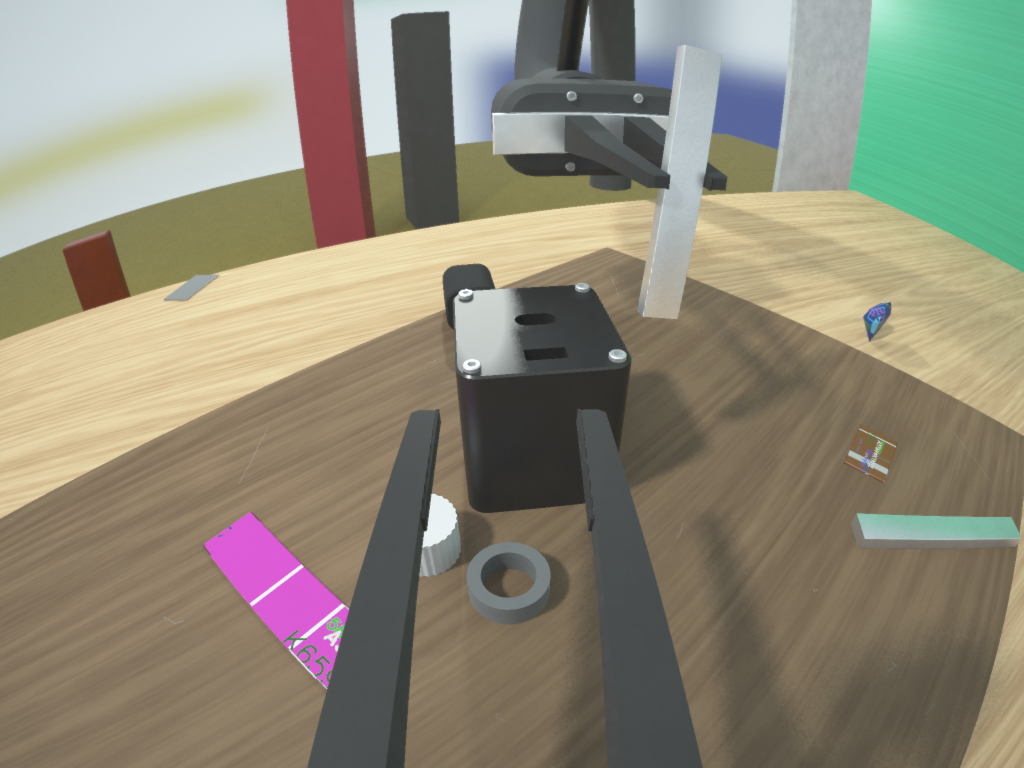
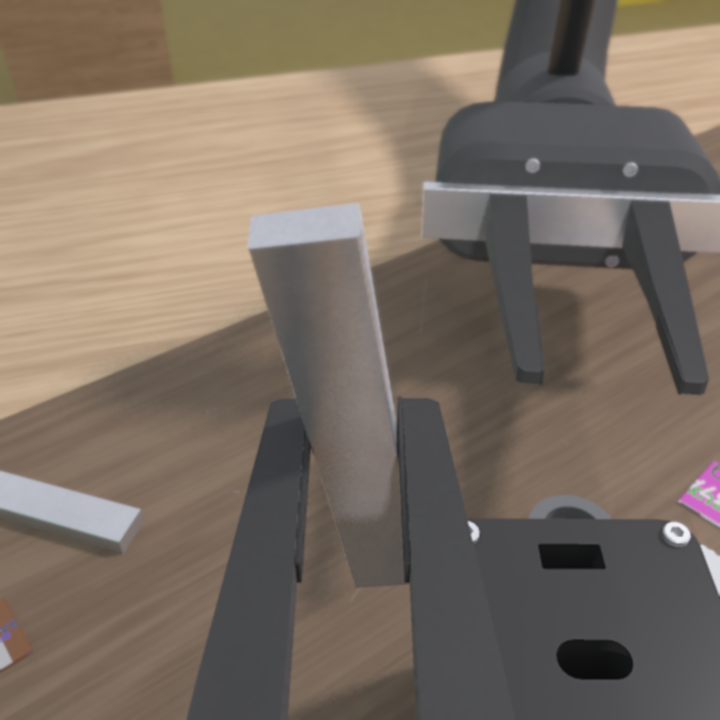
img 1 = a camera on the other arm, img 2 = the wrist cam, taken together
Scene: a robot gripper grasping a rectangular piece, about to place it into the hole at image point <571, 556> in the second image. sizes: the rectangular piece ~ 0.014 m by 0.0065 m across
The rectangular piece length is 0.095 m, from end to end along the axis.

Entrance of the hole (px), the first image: (545, 353)
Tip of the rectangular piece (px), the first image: (657, 314)
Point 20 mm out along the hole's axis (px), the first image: (546, 300)
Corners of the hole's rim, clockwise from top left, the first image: (523, 349), (564, 347), (568, 357), (526, 360)
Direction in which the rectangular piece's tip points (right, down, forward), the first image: [-0.10, 0.89, 0.45]
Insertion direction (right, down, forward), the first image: [0.02, 0.82, 0.58]
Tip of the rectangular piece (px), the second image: (387, 571)
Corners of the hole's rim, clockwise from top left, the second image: (537, 543), (599, 543), (606, 569), (542, 569)
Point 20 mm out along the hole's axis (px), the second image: (587, 500)
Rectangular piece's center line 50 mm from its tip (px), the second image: (354, 435)
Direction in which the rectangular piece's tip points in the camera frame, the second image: [0.13, 0.65, 0.74]
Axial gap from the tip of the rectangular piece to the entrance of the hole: 7.5 mm
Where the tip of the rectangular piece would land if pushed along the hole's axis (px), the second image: (386, 591)
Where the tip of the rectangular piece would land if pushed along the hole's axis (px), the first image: (655, 332)

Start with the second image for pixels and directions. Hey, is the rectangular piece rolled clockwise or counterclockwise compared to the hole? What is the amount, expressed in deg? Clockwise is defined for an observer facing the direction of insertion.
Counterclockwise, 0.4°

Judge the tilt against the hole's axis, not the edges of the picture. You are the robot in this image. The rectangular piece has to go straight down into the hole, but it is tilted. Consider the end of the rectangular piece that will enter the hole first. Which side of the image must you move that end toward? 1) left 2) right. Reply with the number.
1

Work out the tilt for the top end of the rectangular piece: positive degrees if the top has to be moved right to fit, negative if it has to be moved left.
+5.3°

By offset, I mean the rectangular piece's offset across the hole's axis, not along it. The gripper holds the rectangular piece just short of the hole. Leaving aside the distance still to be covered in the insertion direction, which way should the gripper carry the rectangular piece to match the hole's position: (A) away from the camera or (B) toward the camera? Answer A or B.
A

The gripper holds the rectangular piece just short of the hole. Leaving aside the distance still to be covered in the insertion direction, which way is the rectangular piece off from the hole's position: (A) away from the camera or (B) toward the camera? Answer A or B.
B

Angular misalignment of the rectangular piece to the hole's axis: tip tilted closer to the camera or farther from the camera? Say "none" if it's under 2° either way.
Farther

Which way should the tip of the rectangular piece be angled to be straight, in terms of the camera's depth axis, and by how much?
Toward the camera, 9.1°

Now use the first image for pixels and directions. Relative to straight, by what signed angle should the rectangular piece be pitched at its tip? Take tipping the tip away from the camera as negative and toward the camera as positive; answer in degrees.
-9.4°
